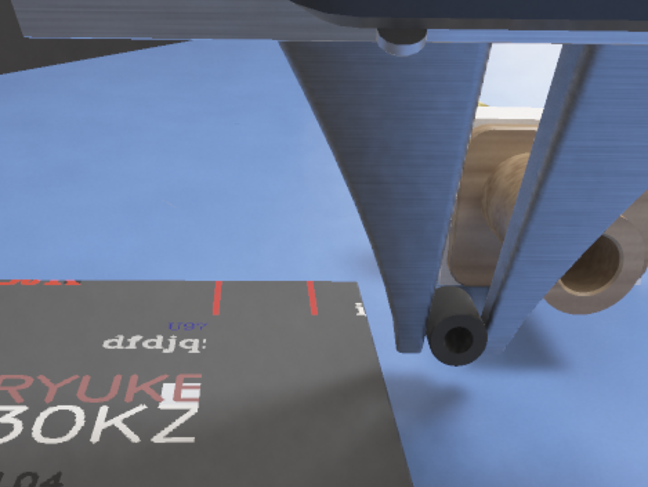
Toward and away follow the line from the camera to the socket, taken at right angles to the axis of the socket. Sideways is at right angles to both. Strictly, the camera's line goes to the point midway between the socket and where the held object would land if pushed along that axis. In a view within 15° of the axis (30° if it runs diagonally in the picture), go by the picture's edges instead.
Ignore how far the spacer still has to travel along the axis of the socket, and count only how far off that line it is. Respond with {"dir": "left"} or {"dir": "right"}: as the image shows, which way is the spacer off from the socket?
{"dir": "left"}
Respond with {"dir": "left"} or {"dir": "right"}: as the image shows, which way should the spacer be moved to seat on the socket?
{"dir": "right"}
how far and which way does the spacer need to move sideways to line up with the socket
27 mm right
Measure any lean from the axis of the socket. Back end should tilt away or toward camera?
away
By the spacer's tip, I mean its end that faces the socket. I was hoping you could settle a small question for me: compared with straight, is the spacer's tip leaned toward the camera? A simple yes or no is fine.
No
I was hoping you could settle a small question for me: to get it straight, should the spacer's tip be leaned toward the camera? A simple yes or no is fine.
Yes
